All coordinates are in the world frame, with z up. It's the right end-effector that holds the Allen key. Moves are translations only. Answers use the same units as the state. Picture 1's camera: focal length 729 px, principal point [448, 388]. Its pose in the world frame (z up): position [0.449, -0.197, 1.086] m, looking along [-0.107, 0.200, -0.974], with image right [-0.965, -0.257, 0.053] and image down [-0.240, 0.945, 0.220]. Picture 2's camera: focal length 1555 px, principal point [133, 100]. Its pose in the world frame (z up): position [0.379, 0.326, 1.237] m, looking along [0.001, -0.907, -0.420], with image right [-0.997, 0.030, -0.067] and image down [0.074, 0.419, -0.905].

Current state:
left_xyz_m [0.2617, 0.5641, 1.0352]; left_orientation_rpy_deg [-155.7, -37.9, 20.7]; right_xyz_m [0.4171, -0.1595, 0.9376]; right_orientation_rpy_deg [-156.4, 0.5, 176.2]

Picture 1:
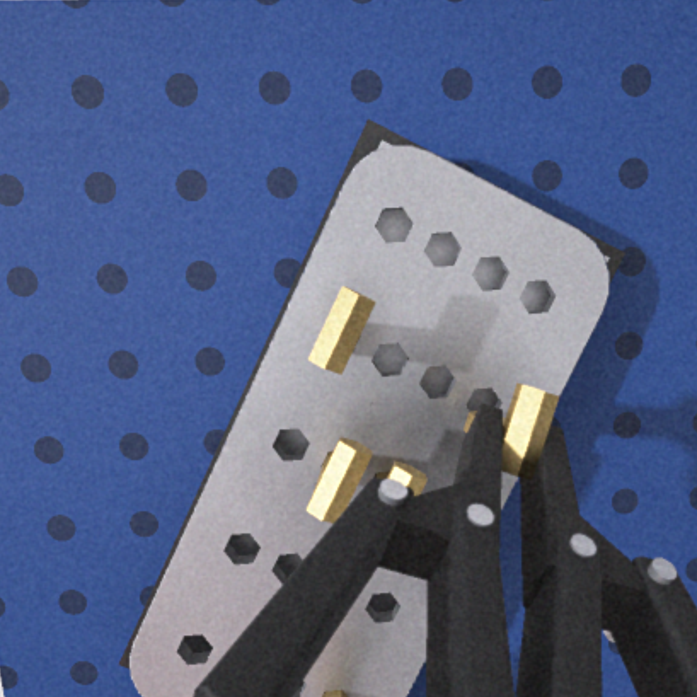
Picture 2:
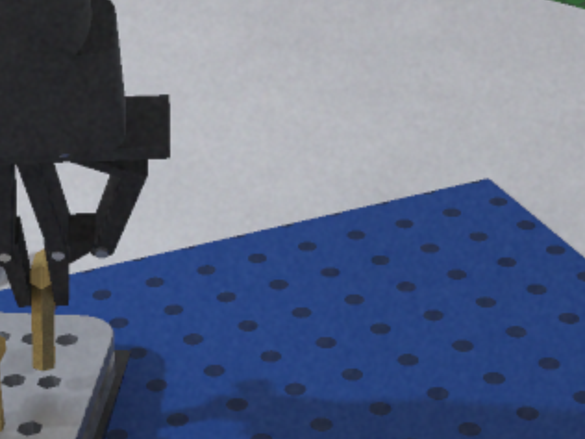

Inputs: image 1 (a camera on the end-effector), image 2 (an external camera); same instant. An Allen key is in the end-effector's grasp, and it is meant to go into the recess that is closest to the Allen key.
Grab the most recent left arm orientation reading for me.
[-155.7, -37.9, 20.7]
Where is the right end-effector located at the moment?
[0.4171, -0.1595, 0.9376]
